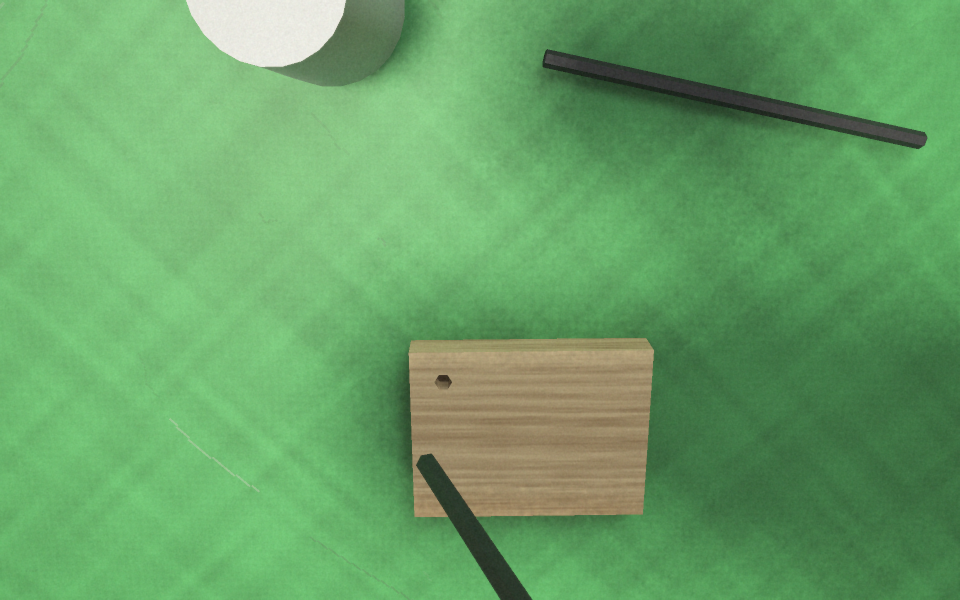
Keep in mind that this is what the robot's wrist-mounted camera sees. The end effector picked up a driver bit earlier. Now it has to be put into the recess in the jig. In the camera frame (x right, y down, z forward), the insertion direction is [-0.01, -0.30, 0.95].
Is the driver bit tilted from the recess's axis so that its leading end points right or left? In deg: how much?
Left, 21 deg

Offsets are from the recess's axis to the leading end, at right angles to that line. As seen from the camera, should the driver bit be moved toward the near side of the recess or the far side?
far

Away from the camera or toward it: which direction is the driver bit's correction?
Away from the camera.
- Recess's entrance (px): (443, 382)
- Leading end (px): (426, 462)
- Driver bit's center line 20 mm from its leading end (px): (473, 534)
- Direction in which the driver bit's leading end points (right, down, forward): [-0.37, -0.29, 0.88]

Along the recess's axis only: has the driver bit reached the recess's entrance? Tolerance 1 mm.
No
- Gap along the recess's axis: 44.3 mm
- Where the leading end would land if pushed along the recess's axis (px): (436, 357)
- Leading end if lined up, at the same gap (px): (435, 494)
